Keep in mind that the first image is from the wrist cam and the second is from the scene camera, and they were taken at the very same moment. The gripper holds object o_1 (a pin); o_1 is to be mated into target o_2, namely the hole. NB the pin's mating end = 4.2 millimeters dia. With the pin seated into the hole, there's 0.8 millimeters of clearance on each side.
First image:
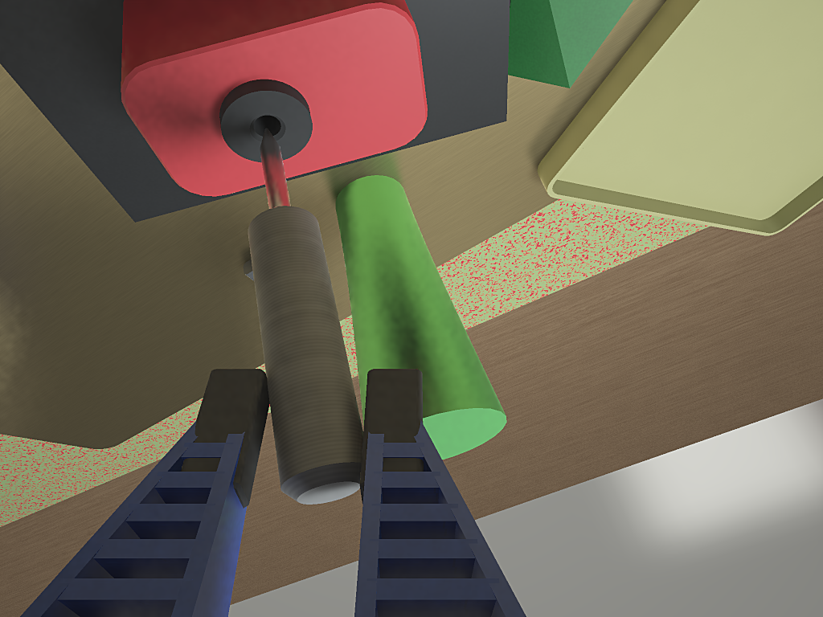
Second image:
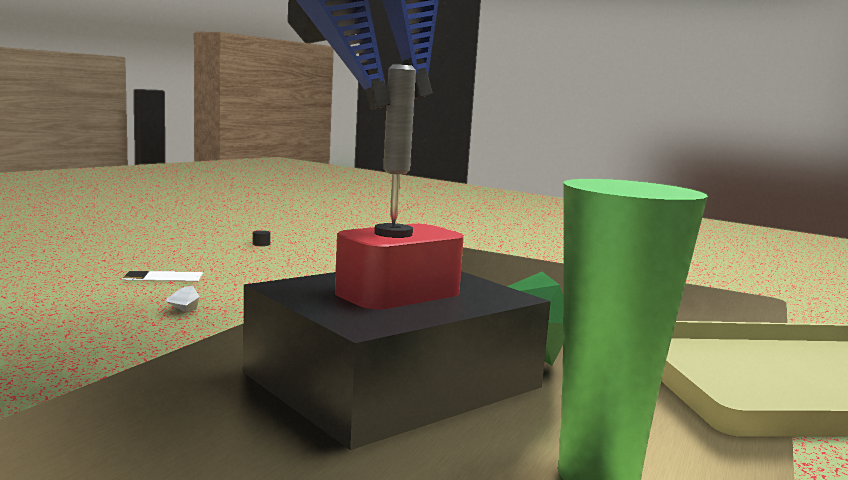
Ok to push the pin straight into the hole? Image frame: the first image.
Yes. It's lined up and straight, so guide it straight in.

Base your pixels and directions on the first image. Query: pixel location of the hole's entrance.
[267, 128]

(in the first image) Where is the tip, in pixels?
[266, 129]

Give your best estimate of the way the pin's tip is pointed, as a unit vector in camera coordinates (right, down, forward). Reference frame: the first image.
[-0.25, -0.82, 0.52]

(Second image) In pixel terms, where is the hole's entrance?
[393, 226]

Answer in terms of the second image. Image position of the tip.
[393, 226]

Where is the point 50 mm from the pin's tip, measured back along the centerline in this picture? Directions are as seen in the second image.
[399, 124]

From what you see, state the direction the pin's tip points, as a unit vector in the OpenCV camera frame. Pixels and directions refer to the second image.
[-0.06, 0.98, 0.20]

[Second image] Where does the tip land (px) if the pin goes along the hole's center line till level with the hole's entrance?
[393, 226]

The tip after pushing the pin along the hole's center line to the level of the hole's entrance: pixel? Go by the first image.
[266, 128]
